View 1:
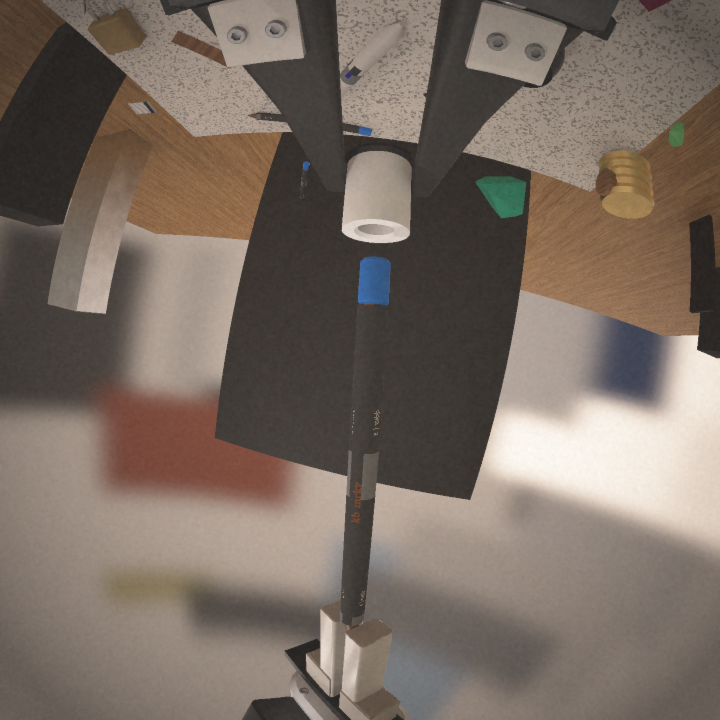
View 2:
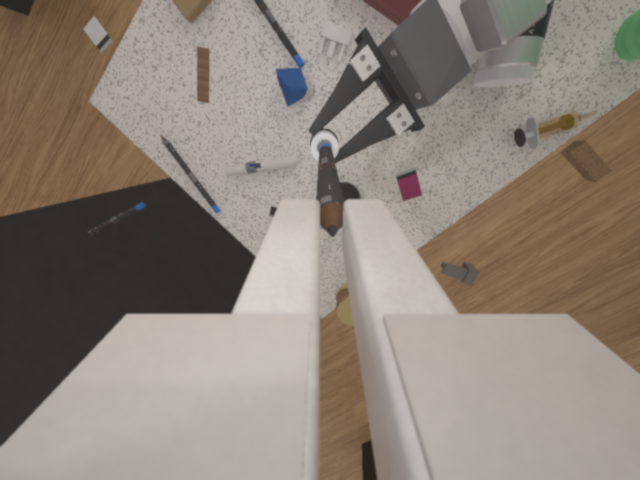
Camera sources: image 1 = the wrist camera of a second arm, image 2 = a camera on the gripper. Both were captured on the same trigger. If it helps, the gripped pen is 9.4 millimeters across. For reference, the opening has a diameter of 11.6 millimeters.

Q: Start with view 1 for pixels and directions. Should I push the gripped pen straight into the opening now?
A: Yes. It's lined up and straight, so push it straight in.
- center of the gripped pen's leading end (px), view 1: (375, 259)
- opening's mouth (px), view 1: (375, 232)
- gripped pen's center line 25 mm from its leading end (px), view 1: (370, 340)
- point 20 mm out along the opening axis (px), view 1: (372, 293)
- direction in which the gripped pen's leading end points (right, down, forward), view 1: [0.06, -1.00, -0.03]
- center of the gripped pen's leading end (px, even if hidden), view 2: (325, 149)
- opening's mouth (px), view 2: (324, 147)
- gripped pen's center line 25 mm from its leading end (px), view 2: (326, 155)
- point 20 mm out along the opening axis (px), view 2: (324, 151)
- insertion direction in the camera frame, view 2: [0.00, -0.44, 0.90]
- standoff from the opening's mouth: 9.4 mm
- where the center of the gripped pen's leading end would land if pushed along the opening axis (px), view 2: (325, 148)
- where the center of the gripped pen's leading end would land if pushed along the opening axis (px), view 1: (377, 231)
